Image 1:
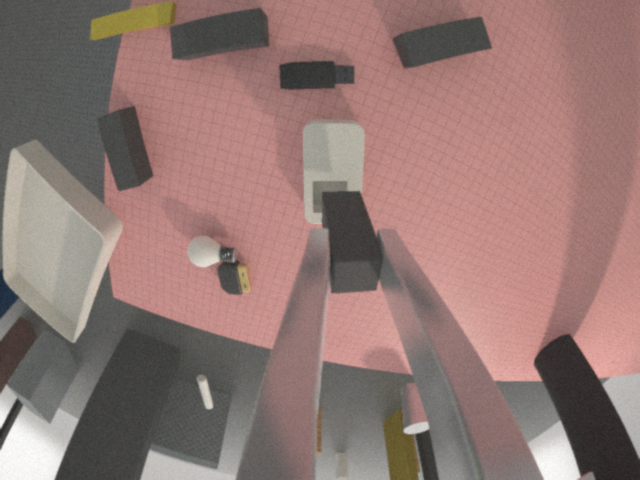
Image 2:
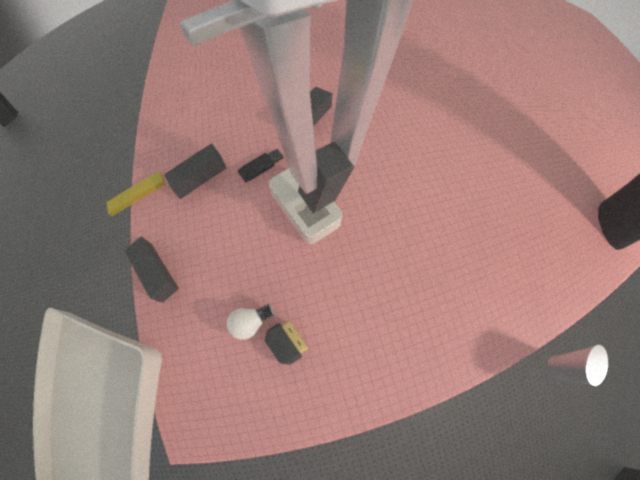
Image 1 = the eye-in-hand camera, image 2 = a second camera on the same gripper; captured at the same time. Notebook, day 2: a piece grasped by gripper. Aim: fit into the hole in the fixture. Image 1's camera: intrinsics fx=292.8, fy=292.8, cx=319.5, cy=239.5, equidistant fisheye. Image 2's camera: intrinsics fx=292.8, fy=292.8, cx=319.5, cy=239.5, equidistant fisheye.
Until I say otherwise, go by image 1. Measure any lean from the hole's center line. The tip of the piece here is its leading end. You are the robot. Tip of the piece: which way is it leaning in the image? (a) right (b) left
b

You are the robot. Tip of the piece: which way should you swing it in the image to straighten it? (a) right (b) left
a

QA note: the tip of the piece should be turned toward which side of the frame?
Right

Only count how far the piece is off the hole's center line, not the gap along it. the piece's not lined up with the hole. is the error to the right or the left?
to the right

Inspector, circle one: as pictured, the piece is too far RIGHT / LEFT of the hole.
Right

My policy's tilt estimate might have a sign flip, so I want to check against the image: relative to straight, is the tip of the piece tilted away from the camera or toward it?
The tip is tilted toward the camera.

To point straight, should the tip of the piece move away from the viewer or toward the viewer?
away

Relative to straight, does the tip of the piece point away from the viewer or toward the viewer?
toward
